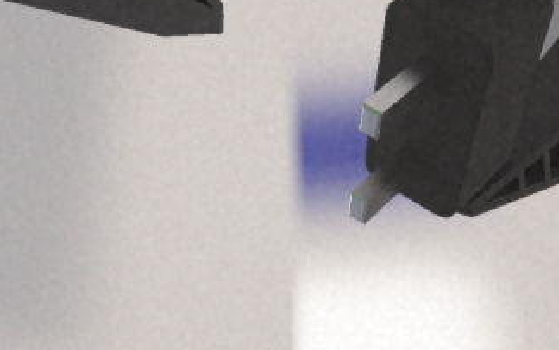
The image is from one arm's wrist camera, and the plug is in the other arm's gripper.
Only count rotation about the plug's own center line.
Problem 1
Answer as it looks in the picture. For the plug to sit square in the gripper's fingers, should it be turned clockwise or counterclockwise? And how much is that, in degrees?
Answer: 17° counterclockwise
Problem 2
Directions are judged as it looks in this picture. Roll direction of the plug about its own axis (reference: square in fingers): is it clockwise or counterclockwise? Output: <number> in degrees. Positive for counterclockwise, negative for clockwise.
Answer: -17
